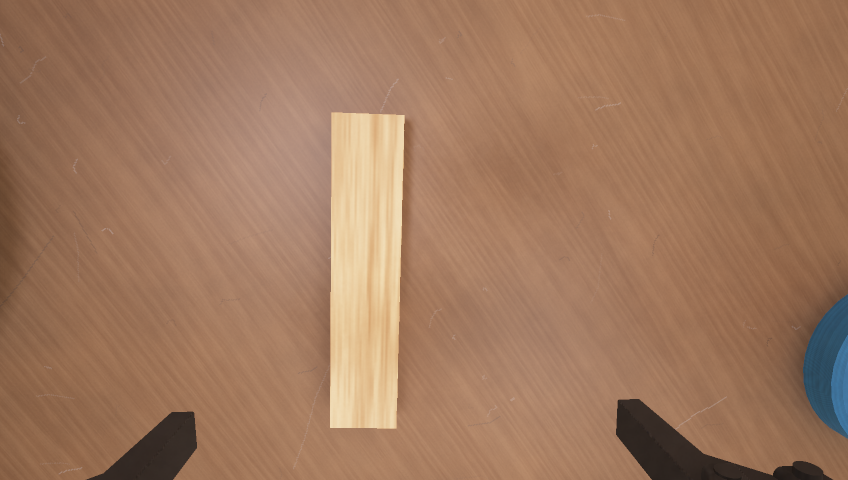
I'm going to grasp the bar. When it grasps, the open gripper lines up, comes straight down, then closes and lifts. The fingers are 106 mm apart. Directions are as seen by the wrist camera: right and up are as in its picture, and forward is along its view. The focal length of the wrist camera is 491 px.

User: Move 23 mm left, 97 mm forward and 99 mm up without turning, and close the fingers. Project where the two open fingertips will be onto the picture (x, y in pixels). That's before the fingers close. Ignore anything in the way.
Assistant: [245, 124] and [481, 122]

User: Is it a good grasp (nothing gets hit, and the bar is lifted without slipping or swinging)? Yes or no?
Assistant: Yes

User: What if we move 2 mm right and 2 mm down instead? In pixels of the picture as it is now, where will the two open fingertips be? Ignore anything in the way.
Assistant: [202, 437] and [624, 424]

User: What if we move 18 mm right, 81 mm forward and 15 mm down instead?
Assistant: [331, 389] and [585, 382]

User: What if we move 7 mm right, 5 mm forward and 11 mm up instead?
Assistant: [229, 378] and [634, 367]

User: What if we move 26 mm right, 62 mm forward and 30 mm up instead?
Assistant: [342, 286] and [621, 281]

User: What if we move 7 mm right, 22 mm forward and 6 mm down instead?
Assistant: [253, 421] and [610, 410]
